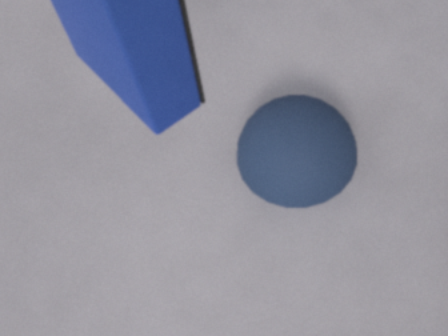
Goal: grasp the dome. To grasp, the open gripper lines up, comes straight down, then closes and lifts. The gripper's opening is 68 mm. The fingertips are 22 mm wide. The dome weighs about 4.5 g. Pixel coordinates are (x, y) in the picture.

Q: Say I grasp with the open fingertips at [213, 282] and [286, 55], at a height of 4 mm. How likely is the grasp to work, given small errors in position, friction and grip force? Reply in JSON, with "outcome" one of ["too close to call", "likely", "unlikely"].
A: {"outcome": "likely"}
